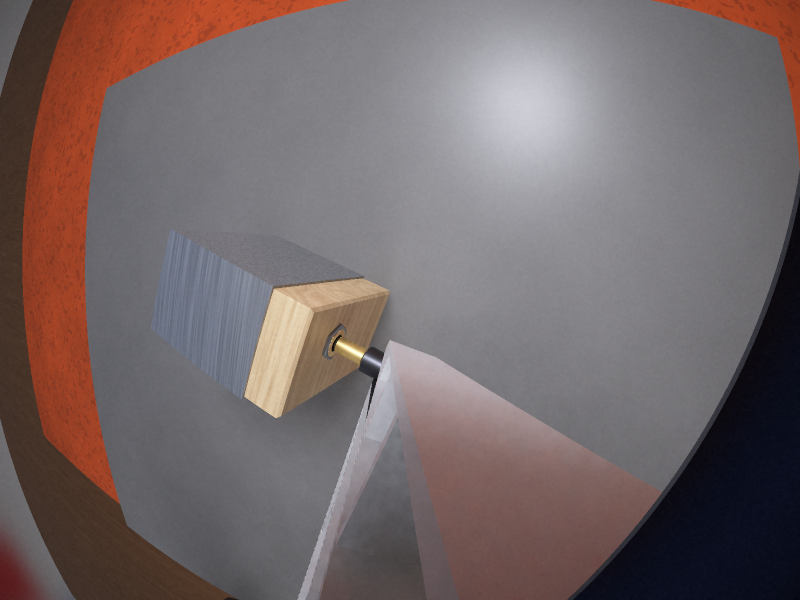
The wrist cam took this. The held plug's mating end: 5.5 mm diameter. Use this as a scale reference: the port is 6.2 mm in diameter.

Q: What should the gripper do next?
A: It's lined up and straight, so guide it straight in.

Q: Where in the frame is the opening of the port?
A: [336, 343]

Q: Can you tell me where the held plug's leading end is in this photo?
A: [337, 343]

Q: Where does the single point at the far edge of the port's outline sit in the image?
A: [339, 344]

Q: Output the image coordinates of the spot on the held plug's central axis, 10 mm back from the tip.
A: [363, 357]

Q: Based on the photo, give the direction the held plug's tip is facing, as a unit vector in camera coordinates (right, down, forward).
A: [-0.88, -0.41, 0.24]

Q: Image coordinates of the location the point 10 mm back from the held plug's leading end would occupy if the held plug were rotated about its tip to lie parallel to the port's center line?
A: [363, 357]

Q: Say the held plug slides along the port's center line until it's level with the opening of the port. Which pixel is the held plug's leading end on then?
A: [336, 343]
